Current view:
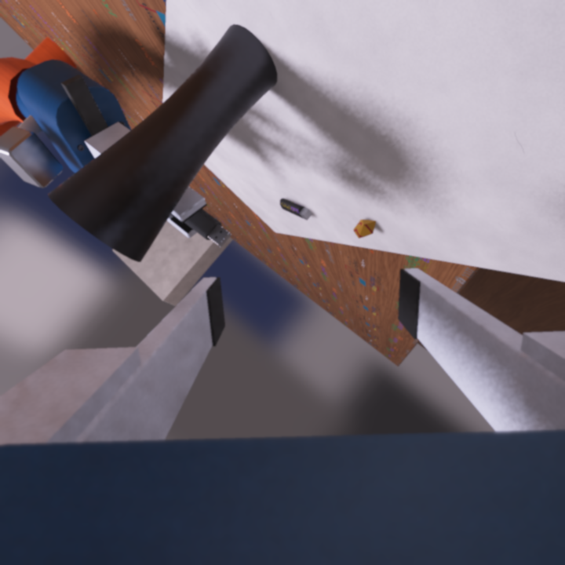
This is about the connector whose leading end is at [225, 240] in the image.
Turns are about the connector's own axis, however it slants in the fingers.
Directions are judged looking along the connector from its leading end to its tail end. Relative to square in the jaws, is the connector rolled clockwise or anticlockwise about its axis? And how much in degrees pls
18° anticlockwise
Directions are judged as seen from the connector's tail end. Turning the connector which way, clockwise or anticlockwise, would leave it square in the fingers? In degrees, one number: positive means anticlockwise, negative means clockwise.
18
